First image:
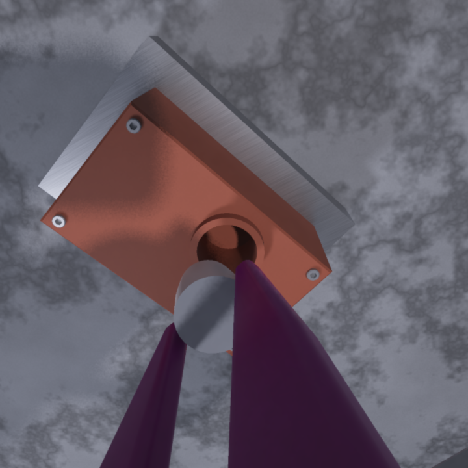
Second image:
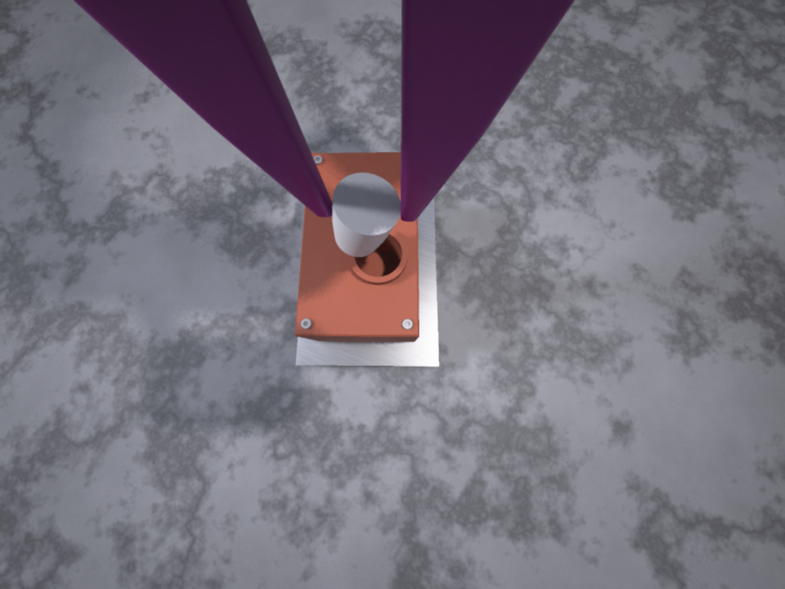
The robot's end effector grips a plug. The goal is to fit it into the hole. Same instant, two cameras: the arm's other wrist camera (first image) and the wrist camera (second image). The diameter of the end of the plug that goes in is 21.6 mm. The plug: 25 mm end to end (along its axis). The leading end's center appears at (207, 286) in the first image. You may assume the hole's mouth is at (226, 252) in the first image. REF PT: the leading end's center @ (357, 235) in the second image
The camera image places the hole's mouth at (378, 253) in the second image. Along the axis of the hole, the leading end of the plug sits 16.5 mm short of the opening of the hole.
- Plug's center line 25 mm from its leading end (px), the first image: (215, 314)
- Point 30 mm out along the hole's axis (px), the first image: (224, 297)
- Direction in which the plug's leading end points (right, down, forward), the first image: [-0.16, -0.19, 0.97]
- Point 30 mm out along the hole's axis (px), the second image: (372, 224)
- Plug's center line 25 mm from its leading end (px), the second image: (367, 203)
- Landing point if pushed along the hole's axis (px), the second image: (362, 250)
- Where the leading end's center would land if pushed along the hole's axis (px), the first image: (210, 263)
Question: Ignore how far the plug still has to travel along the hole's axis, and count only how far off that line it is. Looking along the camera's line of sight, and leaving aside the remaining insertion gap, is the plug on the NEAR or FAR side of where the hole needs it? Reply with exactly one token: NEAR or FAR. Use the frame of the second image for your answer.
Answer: FAR
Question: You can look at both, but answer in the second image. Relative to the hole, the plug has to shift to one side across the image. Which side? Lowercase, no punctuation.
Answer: right
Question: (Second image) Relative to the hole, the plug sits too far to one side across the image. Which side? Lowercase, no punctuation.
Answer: left
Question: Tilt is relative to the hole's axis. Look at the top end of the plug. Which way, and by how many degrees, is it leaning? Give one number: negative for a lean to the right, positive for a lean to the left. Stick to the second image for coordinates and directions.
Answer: -16°
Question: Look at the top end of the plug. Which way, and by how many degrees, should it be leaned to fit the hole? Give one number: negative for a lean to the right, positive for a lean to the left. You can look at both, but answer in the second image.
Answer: +16°
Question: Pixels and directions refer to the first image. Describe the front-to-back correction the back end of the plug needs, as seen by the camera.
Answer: Leaning away from the camera
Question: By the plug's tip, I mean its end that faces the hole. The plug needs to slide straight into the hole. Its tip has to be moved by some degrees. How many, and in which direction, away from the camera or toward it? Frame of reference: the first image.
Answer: 14 degrees, toward the camera.
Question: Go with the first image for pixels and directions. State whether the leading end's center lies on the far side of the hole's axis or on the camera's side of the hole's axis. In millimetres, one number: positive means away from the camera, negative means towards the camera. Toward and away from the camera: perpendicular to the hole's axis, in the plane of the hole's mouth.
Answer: 5.0
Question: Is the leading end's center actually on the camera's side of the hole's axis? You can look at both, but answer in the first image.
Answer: No
